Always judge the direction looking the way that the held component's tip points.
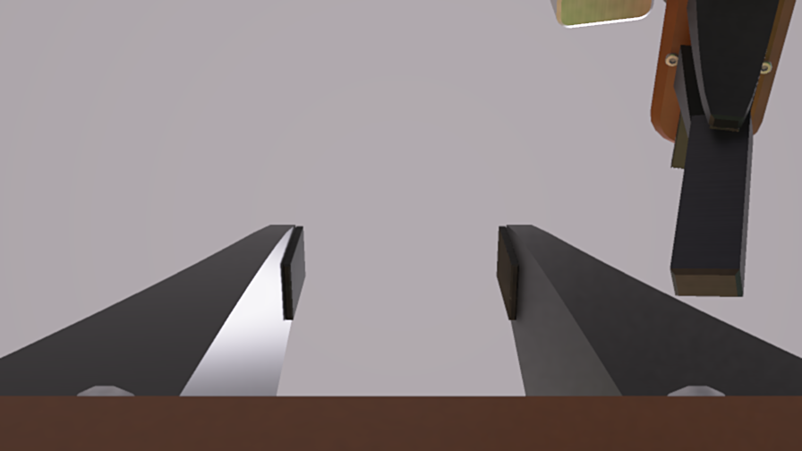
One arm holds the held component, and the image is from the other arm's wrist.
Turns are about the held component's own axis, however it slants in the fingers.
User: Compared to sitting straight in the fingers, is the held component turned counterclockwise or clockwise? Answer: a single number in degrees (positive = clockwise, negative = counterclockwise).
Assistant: 14.9
